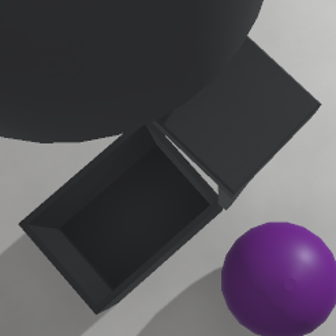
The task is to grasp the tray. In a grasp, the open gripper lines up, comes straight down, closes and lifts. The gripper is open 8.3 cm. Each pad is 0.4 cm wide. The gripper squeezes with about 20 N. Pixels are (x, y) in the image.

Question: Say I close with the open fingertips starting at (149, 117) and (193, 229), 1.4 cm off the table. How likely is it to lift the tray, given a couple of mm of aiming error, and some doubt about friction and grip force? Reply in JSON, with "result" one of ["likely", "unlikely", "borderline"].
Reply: {"result": "unlikely"}
